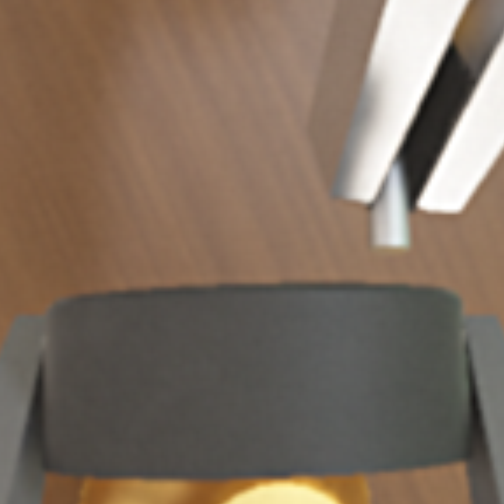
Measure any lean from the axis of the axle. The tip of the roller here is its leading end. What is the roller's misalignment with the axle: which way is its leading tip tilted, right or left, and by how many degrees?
Left, 1.8 degrees

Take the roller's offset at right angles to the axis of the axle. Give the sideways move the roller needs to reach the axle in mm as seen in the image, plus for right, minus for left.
+15.6 mm

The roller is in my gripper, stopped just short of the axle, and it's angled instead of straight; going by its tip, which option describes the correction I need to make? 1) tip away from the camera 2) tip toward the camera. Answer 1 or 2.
1

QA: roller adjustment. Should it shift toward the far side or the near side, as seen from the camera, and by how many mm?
Far side, 15.1 mm

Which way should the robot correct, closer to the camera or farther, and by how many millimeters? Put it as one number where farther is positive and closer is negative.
+15.1 mm

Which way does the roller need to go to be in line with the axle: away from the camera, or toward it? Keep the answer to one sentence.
It needs to go away from the camera.
